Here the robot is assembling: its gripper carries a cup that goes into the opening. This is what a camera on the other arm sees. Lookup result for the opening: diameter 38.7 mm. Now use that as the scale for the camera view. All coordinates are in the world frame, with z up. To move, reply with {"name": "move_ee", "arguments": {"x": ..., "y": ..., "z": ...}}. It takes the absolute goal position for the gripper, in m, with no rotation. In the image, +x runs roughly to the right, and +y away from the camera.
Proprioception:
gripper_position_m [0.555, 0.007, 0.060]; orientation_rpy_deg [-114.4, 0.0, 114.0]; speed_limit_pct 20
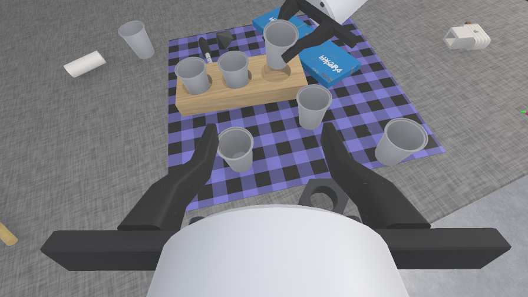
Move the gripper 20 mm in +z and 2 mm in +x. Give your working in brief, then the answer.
Now at [0.555, 0.007, 0.060]
Move by [0.002, 0.000, 0.020]
x: 0.555 + 0.002 = 0.557
y: 0.007 + 0.000 = 0.007
z: 0.060 + 0.020 = 0.080
=> {"name": "move_ee", "arguments": {"x": 0.557, "y": 0.007, "z": 0.080}}
